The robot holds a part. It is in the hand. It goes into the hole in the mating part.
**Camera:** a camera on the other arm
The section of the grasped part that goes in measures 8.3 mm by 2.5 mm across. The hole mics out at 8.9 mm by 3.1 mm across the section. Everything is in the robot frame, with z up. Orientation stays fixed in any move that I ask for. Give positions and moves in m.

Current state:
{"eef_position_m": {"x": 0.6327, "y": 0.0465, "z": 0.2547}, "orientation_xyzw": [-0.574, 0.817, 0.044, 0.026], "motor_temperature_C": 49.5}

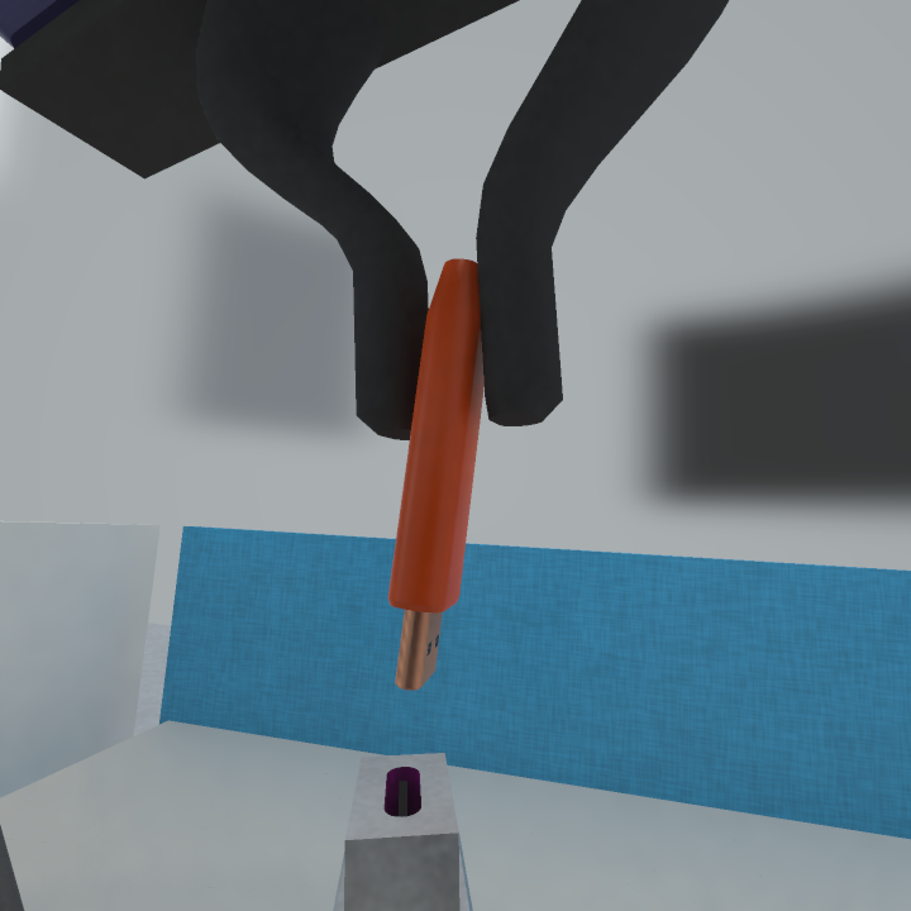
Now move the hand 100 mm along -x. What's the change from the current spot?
{"x": -0.1000, "y": 0.0000, "z": 0.0000}
